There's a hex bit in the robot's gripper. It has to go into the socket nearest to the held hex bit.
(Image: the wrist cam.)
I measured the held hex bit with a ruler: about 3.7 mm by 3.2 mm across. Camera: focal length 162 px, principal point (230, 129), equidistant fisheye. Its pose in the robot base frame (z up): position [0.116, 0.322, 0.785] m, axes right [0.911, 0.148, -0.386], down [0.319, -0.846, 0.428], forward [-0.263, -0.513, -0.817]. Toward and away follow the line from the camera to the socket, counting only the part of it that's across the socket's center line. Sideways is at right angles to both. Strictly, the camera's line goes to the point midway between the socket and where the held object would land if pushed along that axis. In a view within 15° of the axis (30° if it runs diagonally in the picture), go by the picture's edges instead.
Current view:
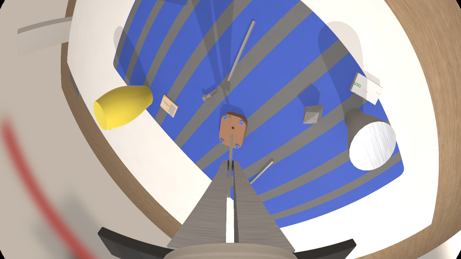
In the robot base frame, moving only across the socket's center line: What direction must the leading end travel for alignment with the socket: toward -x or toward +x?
-x
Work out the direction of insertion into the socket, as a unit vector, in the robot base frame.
[0.00, 0.00, -1.00]
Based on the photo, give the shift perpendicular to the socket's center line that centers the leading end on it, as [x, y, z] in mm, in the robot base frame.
[-4.6, 0.7, 0.0]
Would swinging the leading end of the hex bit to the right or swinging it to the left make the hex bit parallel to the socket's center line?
right
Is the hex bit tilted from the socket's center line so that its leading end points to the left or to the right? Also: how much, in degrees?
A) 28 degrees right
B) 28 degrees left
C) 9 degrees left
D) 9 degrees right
B
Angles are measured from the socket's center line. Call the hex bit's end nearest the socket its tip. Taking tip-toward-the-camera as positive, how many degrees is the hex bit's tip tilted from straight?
8 degrees
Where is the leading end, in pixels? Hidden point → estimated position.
(231, 134)
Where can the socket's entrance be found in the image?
(232, 127)
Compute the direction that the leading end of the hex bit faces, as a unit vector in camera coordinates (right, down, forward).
[0.04, -0.75, 0.66]
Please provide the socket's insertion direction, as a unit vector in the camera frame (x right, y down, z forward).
[0.39, -0.43, 0.82]
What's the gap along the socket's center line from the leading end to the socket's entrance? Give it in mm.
14.1 mm
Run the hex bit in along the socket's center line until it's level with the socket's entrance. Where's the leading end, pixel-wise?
(236, 129)
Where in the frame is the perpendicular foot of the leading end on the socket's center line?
(228, 132)
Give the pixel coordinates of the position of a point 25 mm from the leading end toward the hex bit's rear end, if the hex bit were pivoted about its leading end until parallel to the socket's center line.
(222, 145)
